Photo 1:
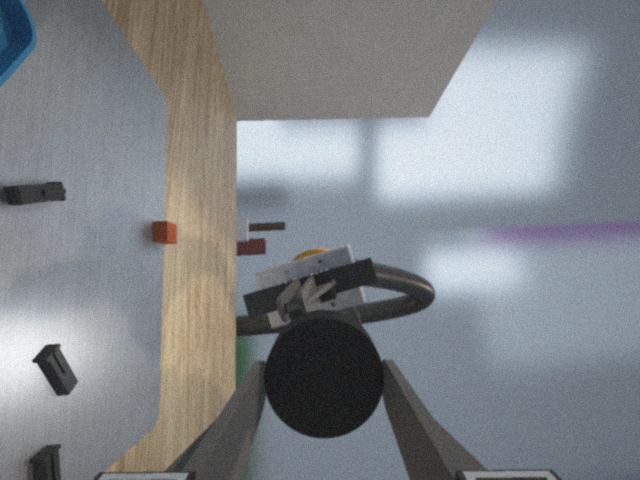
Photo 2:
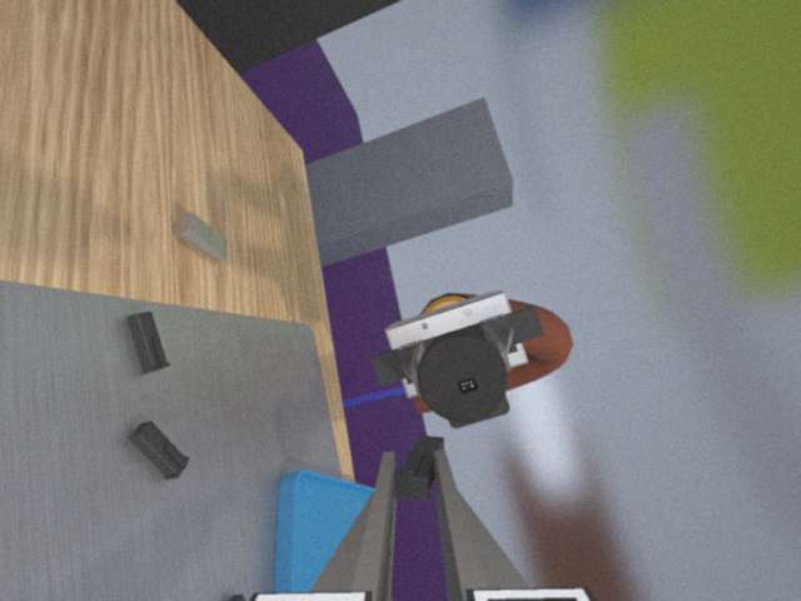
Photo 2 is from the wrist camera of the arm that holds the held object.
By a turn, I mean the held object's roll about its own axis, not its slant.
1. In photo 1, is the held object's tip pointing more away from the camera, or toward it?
toward
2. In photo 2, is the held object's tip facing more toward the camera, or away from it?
away
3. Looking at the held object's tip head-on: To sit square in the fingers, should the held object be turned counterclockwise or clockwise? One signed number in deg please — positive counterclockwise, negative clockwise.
1
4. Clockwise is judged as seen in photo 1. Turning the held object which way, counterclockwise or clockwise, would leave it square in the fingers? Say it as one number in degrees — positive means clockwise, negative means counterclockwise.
-1
